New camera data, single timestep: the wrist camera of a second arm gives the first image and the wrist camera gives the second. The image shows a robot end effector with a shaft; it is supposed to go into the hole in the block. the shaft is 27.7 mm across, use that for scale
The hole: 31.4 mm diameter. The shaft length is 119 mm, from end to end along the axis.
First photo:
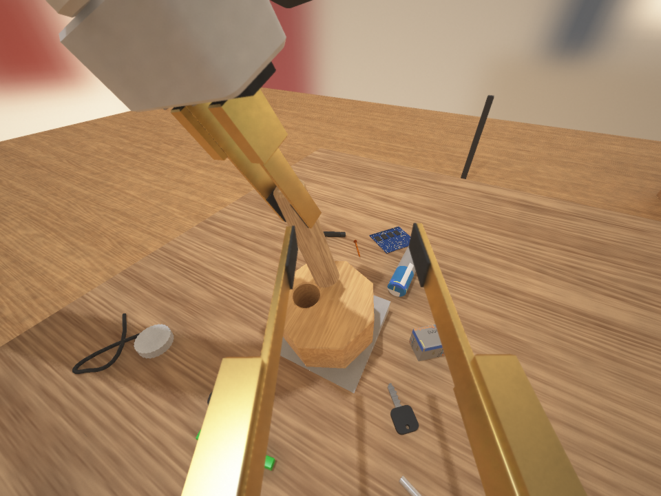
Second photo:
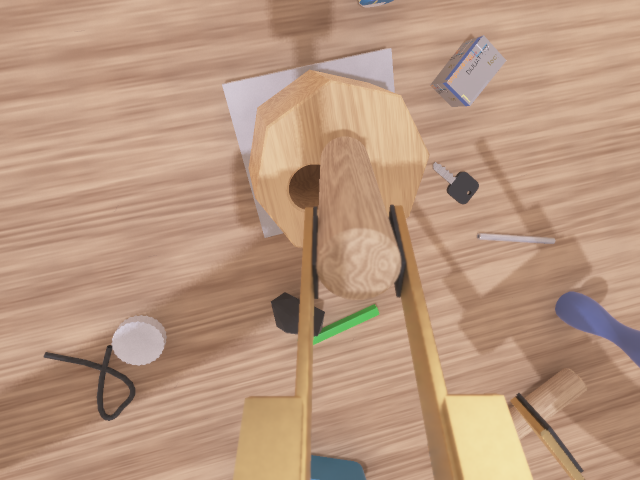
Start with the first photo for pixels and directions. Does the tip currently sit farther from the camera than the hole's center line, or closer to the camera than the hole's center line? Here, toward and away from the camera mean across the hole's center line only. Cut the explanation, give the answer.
farther
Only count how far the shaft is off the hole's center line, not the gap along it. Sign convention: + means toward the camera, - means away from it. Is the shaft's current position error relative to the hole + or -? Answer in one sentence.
The error is -.
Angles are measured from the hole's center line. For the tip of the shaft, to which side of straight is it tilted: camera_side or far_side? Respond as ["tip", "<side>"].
["tip", "camera_side"]
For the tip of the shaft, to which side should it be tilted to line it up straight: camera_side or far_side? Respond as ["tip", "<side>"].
["tip", "far_side"]
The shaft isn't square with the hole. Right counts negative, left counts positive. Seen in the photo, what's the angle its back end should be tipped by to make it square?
-8.9°
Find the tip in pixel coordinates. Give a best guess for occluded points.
(327, 278)
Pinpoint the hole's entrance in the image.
(306, 294)
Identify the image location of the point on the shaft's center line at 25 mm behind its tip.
(321, 263)
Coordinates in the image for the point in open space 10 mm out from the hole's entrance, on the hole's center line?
(304, 290)
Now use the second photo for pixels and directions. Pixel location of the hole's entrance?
(313, 188)
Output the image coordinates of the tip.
(344, 159)
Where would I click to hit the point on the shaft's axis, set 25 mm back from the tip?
(346, 173)
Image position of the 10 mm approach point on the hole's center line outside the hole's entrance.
(317, 194)
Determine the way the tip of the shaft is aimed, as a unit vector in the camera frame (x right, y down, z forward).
[0.01, -0.48, 0.88]
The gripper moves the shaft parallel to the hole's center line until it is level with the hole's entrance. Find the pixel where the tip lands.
(337, 151)
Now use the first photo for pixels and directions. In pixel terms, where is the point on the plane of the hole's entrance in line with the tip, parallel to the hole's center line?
(328, 286)
